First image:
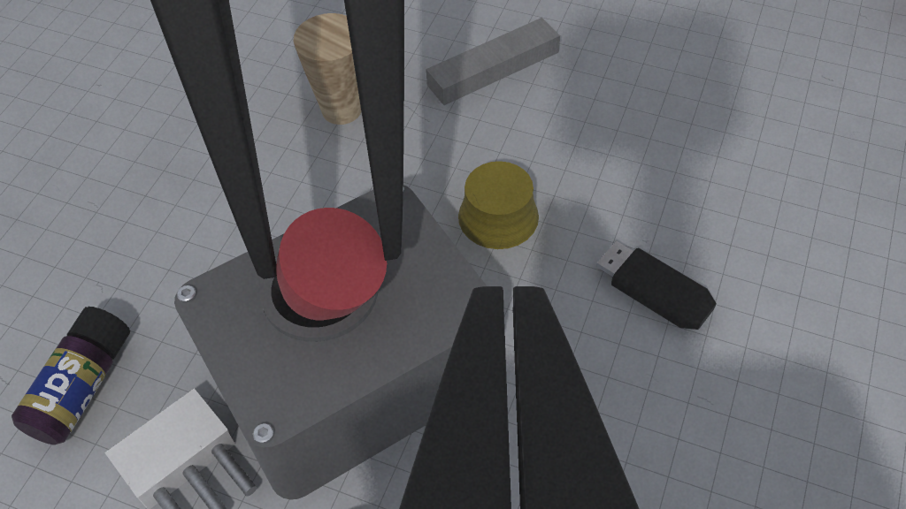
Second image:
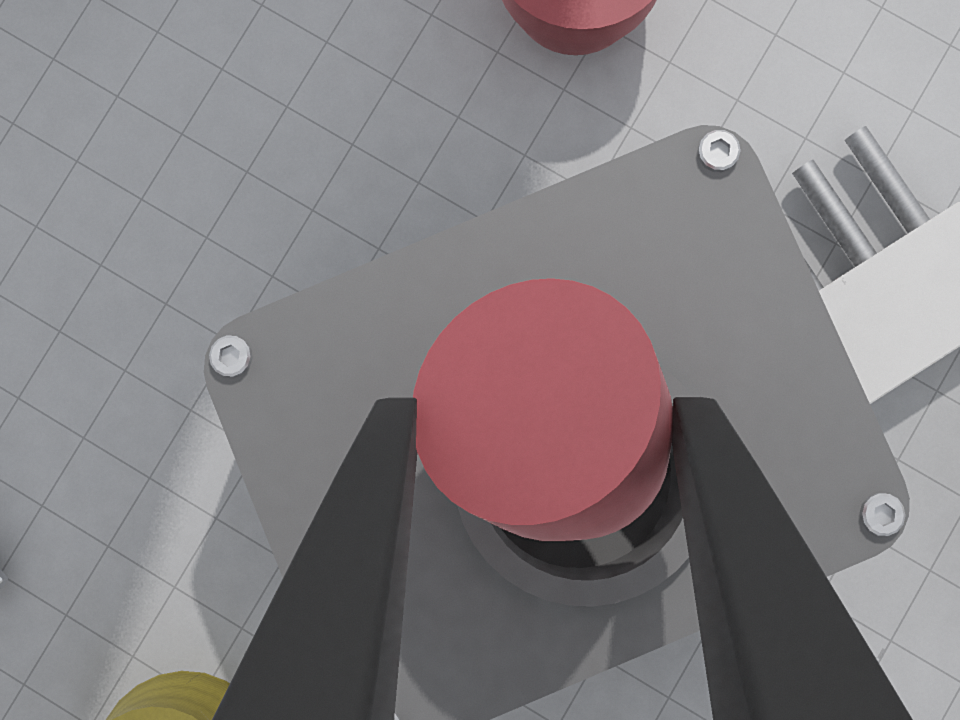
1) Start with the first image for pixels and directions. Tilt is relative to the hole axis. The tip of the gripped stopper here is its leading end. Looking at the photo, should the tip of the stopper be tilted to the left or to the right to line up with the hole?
To the right.

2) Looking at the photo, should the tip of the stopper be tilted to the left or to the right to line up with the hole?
To the right.

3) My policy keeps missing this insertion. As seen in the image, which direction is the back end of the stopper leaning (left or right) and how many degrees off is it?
Right, 16 degrees

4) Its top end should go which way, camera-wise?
Away from the camera.

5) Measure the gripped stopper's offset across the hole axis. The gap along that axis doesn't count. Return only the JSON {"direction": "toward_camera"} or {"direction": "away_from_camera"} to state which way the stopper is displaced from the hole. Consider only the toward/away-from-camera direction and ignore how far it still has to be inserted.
{"direction": "toward_camera"}
